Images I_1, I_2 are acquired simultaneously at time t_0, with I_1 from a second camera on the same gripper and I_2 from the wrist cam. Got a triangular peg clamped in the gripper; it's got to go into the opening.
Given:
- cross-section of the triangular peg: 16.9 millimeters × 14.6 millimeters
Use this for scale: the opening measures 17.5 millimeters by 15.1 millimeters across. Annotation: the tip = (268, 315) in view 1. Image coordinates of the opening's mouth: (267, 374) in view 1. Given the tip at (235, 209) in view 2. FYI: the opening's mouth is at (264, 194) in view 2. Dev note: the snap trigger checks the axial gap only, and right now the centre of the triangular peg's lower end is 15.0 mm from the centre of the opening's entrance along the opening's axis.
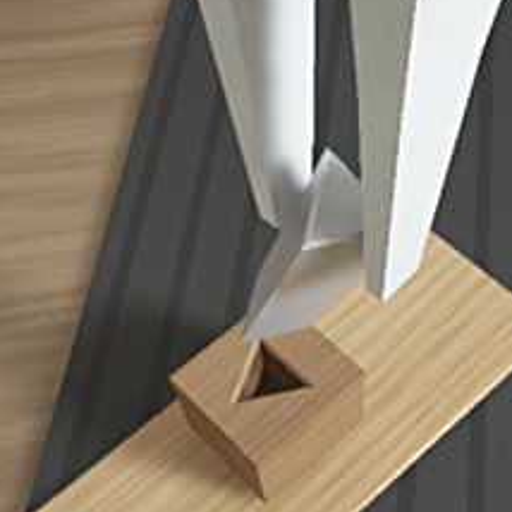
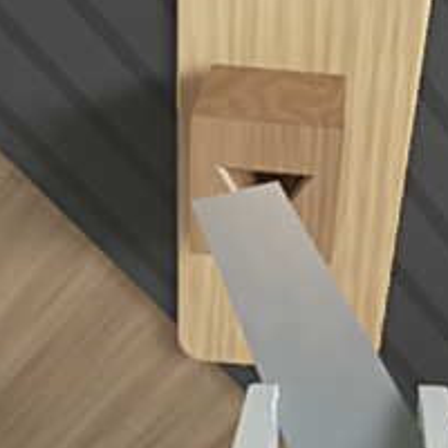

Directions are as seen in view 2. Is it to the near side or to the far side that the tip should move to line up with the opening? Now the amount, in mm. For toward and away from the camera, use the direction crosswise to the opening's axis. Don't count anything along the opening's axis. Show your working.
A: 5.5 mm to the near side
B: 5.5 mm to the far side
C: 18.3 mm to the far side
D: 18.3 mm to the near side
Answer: View 2: tip at (235, 209), opening at (264, 194)
View 1: tip at (268, 315), opening at (267, 374)
Let g be the gap along the axis, d the offset away from view 2's camera, and s the offset to the right in view 2
s ≈ -5.0 mm
In view 2 it looks 3.8 mm out along the axis: 0.56 g + 0.83 d + 0.02 s = 3.8
In view 1 it looks 13.2 mm out along the axis: 0.48 g - 0.37 d - 0.79 s = 13.2
Solving: g = 15.1 mm, d = -5.5 mm
=> B
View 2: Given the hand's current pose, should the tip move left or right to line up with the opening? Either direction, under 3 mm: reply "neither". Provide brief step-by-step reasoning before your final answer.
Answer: Tip at (235, 209), opening at (264, 194)
Gap along the axis ≈ 15.0 mm
Pushed straight in, it lands at (245, 169)
Its miss has a component of 23.6 px left
Scale that way ≈ 4.71 px/mm
Offset = 23.6 / 4.71 = 5.0 mm
=> Right
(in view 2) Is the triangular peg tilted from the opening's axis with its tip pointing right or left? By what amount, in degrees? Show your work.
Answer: Tip at (235, 209)
50 mm back along its center line: (331, 414)
If it were straight, that would be at (184, 421)
The difference has a component of 144.1 px right
At about 7.28 px/mm, that's 144.1 / 7.28 = 19.8 mm
Its tail end leans asin(19.8 / 50) = 23° that way, so its tip points left
=> 23° left
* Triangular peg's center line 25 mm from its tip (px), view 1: (290, 284)
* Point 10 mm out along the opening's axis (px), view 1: (263, 353)
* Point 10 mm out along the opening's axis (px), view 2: (258, 221)
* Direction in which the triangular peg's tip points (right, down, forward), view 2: [-0.38, -0.45, 0.81]
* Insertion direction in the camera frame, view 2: [0.02, -0.43, 0.90]
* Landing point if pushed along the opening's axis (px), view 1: (273, 348)
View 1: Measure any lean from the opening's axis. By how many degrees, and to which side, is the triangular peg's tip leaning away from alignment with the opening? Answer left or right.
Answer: 12 degrees, left
